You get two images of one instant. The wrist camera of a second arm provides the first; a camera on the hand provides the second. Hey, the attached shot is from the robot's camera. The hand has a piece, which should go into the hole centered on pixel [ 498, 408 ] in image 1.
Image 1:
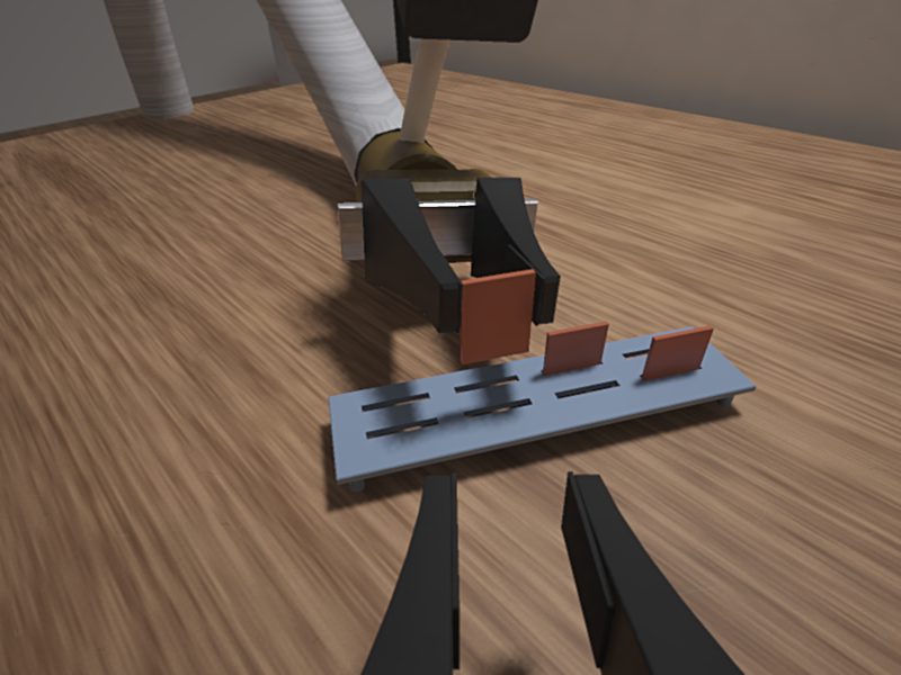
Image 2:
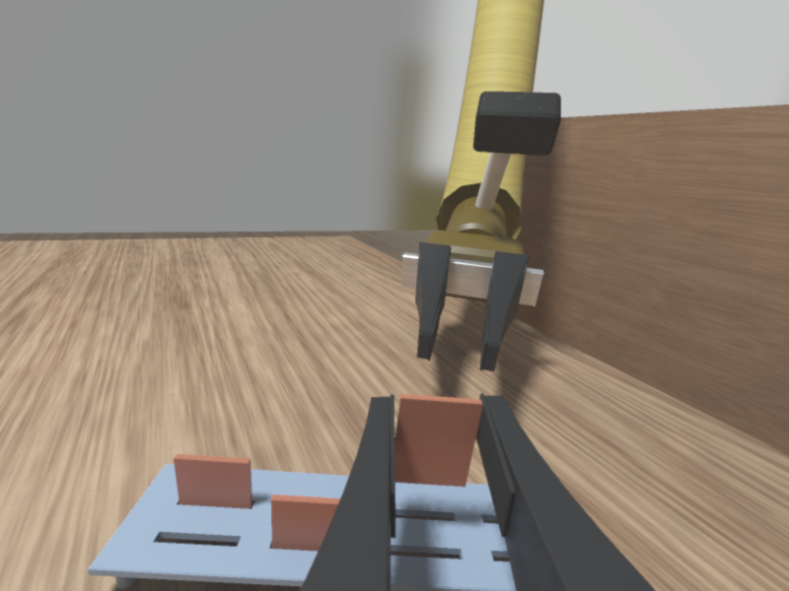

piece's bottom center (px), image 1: [495, 356]
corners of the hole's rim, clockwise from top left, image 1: [463, 411], [529, 397], [533, 404], [465, 418]
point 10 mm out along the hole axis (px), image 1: [499, 387]
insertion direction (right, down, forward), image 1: [0.03, 0.79, 0.61]
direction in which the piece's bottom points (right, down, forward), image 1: [0.03, 0.79, 0.61]
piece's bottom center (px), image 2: [427, 482]
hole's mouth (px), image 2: [419, 514]
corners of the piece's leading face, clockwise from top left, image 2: [390, 477], [464, 482], [465, 487], [390, 482]
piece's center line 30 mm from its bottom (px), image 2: [440, 404]
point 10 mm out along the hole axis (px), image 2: [422, 493]
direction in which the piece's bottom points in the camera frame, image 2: [-0.09, 0.94, 0.34]
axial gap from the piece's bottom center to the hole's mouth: 20 mm
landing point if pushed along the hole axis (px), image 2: [420, 528]
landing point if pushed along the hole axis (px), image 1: [493, 398]
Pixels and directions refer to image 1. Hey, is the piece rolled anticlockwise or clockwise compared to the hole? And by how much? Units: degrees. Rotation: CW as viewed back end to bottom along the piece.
0.0 degrees
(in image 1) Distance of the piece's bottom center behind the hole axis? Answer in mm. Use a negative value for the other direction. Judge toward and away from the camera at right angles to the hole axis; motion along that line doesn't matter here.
5
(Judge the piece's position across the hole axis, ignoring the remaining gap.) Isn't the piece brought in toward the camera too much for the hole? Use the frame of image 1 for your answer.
No
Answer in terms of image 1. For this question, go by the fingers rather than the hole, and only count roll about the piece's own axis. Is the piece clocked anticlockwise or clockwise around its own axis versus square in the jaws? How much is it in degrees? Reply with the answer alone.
anticlockwise, 0.3 degrees
